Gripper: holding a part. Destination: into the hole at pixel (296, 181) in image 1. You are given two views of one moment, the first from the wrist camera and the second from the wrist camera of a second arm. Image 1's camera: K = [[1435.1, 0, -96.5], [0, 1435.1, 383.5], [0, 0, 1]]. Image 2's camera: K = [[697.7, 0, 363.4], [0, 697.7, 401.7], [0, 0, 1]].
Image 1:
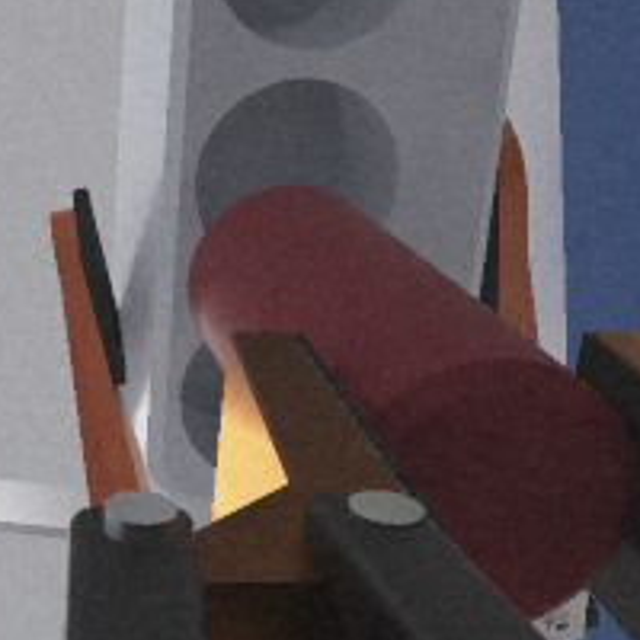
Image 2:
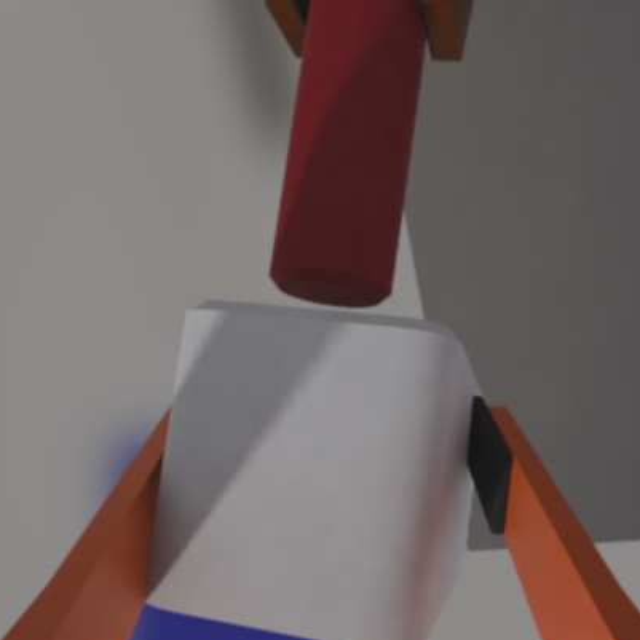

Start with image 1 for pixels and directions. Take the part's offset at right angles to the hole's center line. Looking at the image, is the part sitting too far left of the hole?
Yes
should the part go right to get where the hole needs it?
yes
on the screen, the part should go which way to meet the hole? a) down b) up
b
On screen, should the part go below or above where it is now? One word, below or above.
above
